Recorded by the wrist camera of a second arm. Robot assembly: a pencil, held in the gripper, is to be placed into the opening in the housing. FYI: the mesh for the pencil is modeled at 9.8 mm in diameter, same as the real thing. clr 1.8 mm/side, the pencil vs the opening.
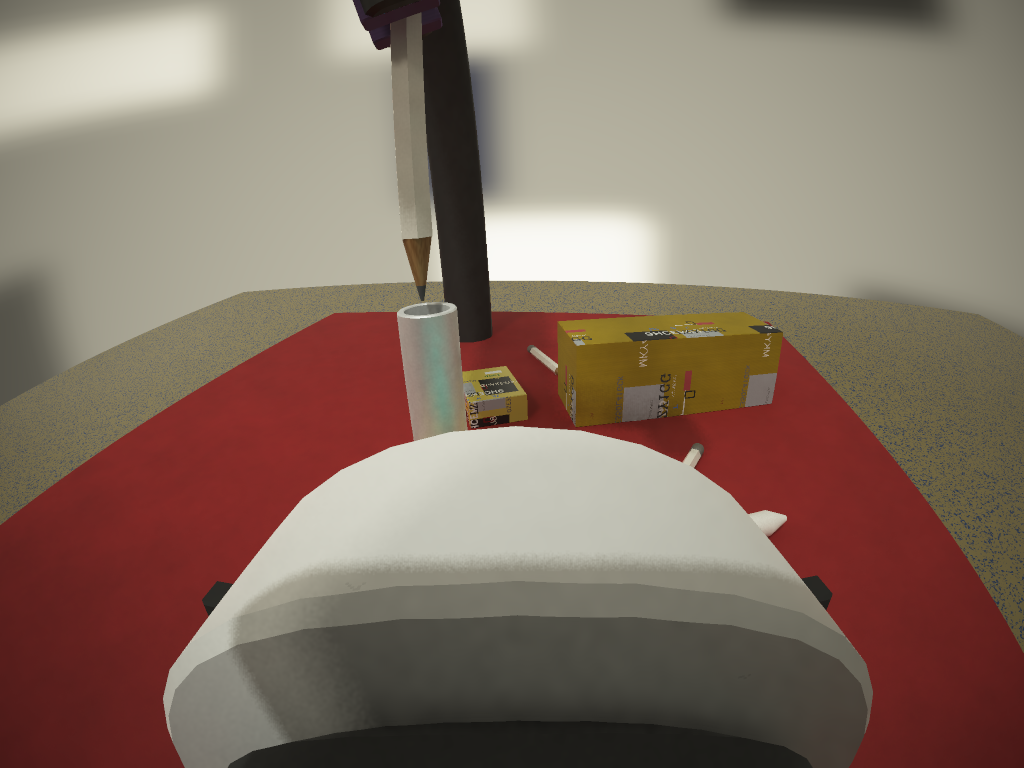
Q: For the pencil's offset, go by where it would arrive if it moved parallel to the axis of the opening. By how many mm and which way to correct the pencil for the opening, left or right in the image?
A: 1 mm right
